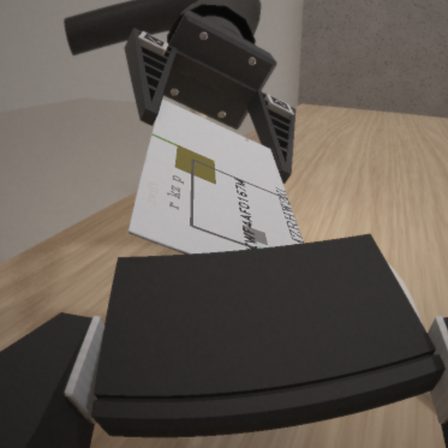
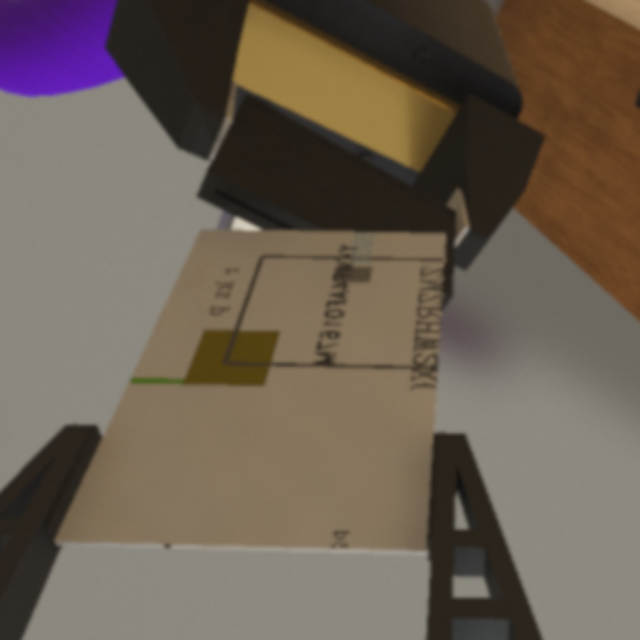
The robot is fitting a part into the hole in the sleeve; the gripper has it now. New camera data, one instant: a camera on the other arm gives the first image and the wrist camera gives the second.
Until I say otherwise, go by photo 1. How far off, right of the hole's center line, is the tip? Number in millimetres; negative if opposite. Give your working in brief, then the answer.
Tip at [233, 268], hole at [247, 260]
Gap along the axis ≈ 1.7 mm
Pushed straight in, it lands at [234, 273]
Its miss has a component of 15.3 px left
Scale that way ≈ 4.2 px/mm
Offset = 15.3 / 4.2 = 3.6 mm
Final answer: -3.6
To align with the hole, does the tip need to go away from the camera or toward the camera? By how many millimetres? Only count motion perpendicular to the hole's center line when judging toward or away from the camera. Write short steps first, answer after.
Tip at [233, 268], hole at [247, 260]
Gap along the axis ≈ 1.7 mm
Pushed straight in, it lands at [234, 273]
Its miss has a component of 11.2 px away from the camera
Scale that way ≈ 2.88 px/mm
Offset = 11.2 / 2.88 = 3.9 mm
Final answer: toward, 3.9 mm
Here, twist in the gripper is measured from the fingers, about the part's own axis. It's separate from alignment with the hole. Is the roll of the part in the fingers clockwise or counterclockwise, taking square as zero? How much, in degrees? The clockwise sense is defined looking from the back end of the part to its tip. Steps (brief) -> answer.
Across its tip, its midline runs from [133, 234] to [316, 291]
Square in the fingers, that would run from [133, 234] to [316, 291]
So it's rolled about 0°
Final answer: 0°
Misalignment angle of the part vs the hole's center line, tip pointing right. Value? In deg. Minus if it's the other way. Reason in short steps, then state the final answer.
Tip at [233, 268]
50 mm back along its center line: [221, 167]
If it were straight, that would be at [221, 167]
The difference has a component of 0.0 px right
At about 2.83 px/mm, that's 0.0 / 2.83 = 0.0 mm
Its back end leans asin(0.0 / 50) = 0° that way
Final answer: 0
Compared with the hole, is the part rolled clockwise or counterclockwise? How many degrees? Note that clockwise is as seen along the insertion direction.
counterclockwise, 31°
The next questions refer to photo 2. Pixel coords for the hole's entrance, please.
[330, 249]
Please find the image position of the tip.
[323, 232]
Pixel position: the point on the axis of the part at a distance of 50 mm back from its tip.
[283, 383]
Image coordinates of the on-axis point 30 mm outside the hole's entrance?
[310, 331]
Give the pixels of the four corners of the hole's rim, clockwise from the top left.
[220, 190], [431, 298], [428, 302], [218, 195]
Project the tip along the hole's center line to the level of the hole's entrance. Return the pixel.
[324, 228]
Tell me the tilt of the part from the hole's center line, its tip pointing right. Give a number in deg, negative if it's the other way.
0
